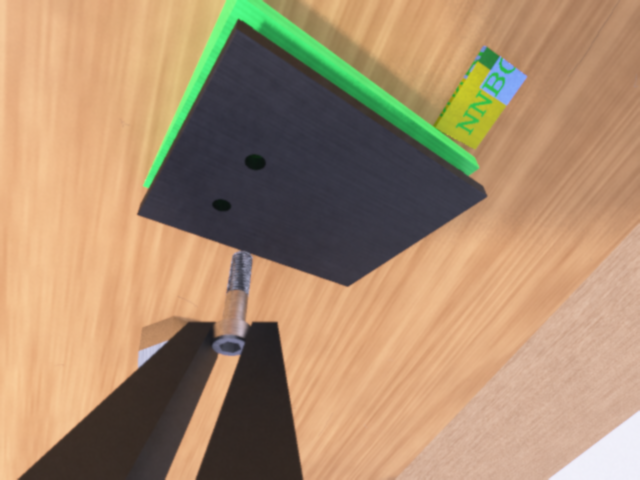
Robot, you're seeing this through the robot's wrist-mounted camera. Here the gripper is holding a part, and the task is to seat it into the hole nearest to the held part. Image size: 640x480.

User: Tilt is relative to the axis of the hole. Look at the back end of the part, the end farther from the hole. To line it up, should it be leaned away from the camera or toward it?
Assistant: Away

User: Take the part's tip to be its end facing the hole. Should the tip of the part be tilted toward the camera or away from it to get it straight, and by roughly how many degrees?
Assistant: Toward the camera, 8.9°

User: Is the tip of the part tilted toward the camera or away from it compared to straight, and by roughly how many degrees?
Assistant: Away from the camera, 8.9°

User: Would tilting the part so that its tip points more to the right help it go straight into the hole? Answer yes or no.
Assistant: no

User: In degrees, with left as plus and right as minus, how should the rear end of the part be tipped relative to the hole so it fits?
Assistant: -1.7°

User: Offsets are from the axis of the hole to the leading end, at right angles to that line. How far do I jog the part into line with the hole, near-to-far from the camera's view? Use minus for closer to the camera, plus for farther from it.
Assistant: -1 mm

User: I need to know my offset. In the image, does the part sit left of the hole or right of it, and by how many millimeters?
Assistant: Left of it, 1 mm

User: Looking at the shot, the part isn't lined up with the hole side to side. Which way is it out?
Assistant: Left
